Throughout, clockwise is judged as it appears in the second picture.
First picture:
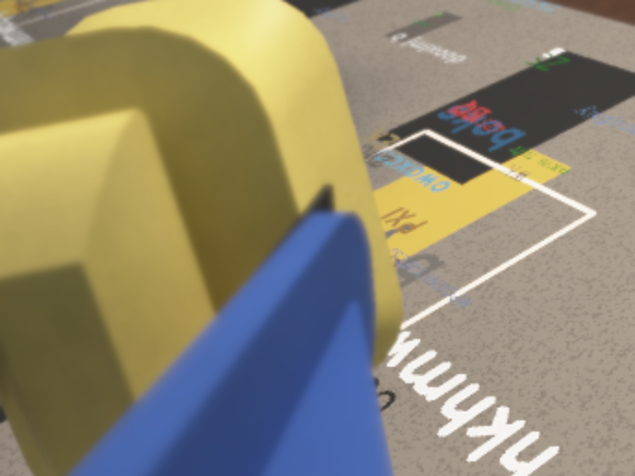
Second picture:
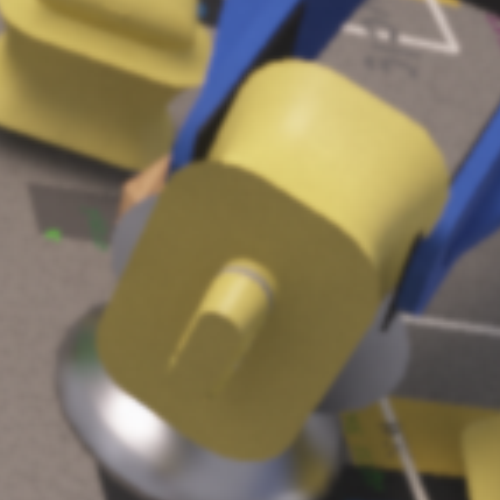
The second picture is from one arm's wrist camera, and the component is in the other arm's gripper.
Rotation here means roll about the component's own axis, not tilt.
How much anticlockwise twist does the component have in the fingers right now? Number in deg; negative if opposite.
-11
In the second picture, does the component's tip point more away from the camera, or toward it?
toward
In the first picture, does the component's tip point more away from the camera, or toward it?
away
